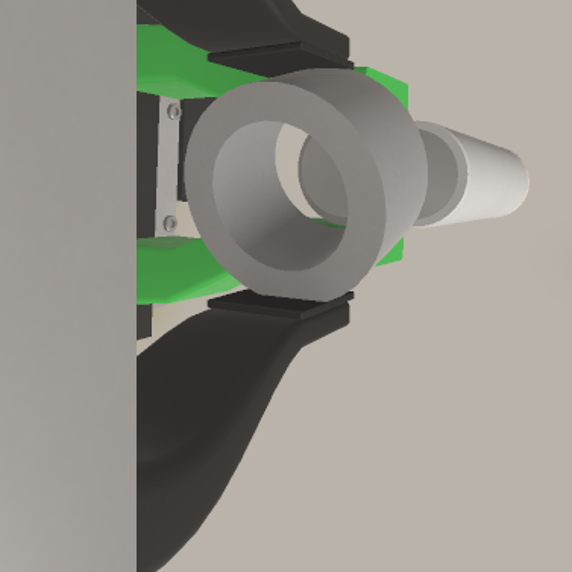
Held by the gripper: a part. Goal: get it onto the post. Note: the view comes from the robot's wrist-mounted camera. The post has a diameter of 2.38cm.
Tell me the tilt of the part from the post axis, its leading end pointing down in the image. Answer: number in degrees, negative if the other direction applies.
-17

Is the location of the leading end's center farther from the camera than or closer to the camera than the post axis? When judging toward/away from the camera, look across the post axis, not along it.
Closer
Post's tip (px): [344, 167]
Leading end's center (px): [332, 165]
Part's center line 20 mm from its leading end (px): [277, 198]
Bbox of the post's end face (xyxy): [301, 119, 390, 216]
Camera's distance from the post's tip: 12.1 cm
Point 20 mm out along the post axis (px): [295, 163]
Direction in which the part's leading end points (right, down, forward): [0.48, -0.27, 0.84]
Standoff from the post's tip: 10.0 mm
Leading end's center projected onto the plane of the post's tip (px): [354, 167]
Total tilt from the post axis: 17°
